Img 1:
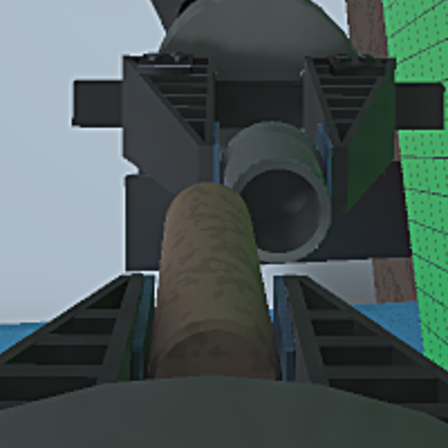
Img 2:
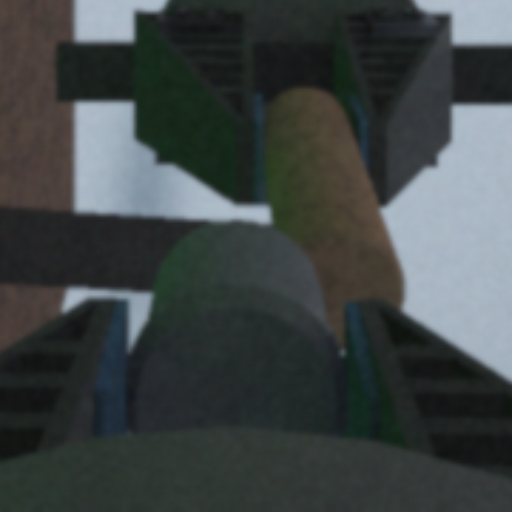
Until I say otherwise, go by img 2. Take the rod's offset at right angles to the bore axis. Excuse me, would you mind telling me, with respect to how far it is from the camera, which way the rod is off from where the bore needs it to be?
Too far from the camera
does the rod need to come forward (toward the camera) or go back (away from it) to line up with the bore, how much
forward, 2.8 mm
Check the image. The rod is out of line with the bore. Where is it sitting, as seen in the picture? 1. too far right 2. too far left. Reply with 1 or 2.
1
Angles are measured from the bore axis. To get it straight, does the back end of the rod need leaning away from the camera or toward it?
Away from the camera
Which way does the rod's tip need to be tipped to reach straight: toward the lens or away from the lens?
Toward the lens, by 4°.
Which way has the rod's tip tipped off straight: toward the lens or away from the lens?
Away from the lens, by 4°.
